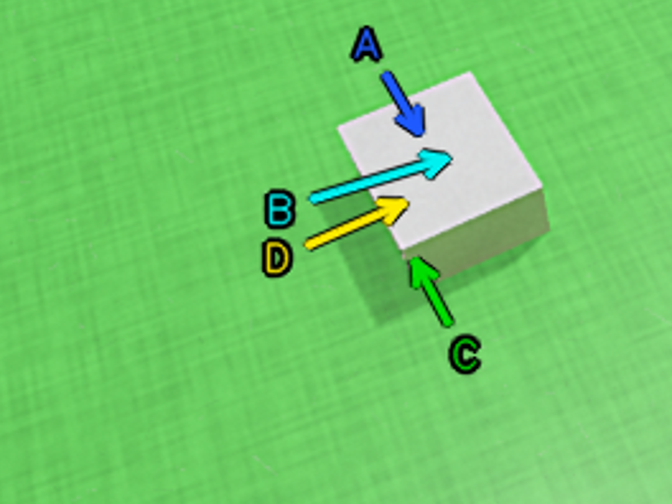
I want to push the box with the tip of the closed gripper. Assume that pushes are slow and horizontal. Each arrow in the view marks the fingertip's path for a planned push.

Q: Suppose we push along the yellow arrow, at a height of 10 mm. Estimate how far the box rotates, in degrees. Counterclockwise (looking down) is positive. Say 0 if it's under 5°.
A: 0
